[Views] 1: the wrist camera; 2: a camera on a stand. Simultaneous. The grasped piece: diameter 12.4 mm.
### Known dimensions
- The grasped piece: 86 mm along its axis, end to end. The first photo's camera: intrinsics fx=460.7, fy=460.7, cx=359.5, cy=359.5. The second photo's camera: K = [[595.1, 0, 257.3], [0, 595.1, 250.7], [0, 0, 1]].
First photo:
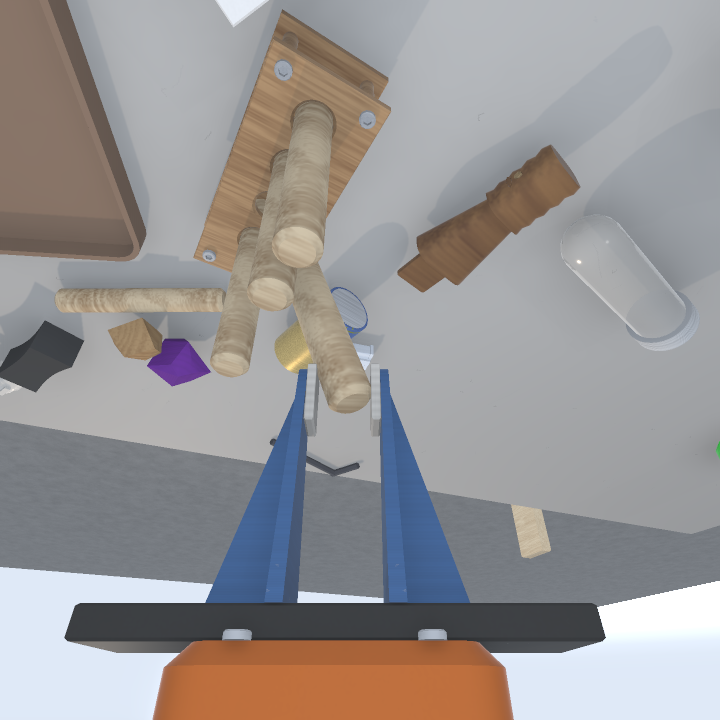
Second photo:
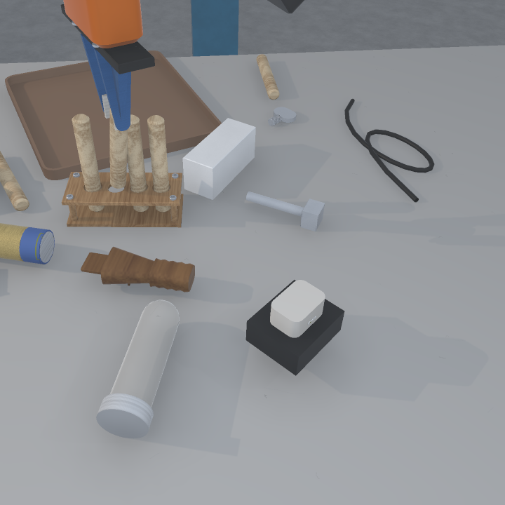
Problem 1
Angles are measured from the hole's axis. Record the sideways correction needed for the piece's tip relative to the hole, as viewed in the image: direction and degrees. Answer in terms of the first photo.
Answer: Right, 18.2°
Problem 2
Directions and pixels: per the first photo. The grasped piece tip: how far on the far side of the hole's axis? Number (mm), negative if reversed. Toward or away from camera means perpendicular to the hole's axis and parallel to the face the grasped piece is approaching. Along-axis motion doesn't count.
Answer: -2.0
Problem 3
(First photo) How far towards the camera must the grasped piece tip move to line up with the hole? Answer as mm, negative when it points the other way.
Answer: -2.0
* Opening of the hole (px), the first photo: [272, 208]
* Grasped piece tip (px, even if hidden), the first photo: [279, 214]
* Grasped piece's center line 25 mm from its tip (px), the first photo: [296, 257]
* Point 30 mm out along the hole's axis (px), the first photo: [261, 261]
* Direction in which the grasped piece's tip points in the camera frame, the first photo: [-0.32, -0.76, 0.57]
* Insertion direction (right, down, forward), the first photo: [0.00, -0.80, 0.61]
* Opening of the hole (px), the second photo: [116, 186]
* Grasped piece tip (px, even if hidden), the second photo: [118, 183]
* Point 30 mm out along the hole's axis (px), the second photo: [111, 155]
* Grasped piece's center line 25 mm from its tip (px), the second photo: [118, 164]
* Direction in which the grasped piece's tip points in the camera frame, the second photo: [-0.21, 0.49, 0.85]
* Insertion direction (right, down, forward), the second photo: [-0.04, 0.72, 0.69]
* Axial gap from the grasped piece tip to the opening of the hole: 5.2 mm
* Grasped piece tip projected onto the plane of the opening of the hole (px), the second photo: [118, 188]
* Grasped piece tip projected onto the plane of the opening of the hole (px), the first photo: [280, 206]
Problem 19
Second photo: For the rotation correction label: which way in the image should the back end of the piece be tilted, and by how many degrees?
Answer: Left, 5.2°
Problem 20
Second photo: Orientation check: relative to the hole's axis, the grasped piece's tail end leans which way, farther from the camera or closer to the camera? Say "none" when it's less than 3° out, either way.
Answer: Closer
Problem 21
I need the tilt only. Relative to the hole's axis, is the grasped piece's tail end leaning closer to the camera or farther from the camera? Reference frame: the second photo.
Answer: Closer
